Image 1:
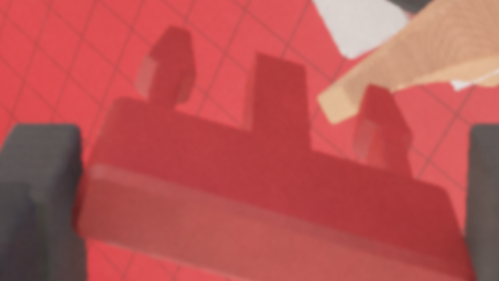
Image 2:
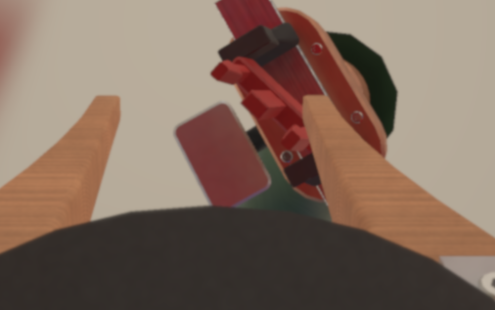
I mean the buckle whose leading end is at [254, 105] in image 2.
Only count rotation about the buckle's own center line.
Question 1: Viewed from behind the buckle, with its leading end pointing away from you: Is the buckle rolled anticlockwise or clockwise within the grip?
clockwise
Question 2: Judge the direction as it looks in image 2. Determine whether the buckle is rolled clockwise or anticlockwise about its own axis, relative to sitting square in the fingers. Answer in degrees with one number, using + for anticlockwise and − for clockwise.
17.2
